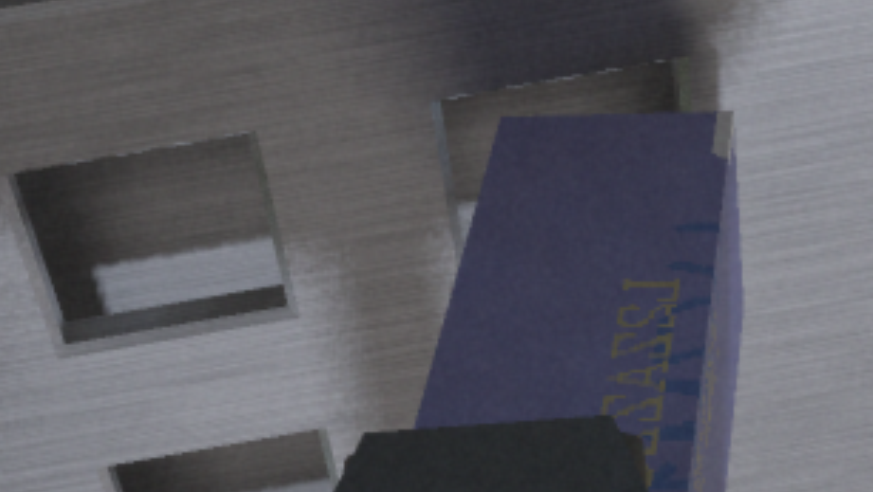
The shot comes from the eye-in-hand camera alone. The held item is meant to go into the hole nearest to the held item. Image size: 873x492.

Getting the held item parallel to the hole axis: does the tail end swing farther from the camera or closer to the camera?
Farther

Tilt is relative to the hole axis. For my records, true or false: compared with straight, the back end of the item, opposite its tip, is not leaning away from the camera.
True

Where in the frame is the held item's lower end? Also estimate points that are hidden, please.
[625, 212]

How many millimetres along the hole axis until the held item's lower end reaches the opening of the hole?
4.6 mm

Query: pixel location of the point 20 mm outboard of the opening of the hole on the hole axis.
[616, 362]

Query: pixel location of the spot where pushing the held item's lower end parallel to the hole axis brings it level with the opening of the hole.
[614, 171]

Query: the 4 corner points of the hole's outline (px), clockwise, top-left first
[441, 106], [679, 66], [690, 242], [469, 281]

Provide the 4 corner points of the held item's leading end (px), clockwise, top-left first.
[501, 114], [733, 109], [744, 305], [524, 307]

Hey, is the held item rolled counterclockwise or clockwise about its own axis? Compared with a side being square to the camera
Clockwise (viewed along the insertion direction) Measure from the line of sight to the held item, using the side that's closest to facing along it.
Counterclockwise

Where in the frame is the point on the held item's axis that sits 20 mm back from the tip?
[596, 367]

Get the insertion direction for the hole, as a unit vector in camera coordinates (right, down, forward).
[-0.15, -0.71, 0.68]

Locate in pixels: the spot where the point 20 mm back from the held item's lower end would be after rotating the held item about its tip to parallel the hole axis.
[676, 403]

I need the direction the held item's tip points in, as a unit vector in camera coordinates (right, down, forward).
[0.13, -0.59, 0.80]

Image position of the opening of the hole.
[570, 177]

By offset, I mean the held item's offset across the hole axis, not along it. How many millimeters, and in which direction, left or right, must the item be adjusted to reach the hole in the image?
3.3 mm, left

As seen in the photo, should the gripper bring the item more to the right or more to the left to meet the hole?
It should bring it more to the left.

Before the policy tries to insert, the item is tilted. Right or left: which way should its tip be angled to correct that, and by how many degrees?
Left, 13.4 degrees

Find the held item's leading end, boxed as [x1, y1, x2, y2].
[501, 109, 744, 307]
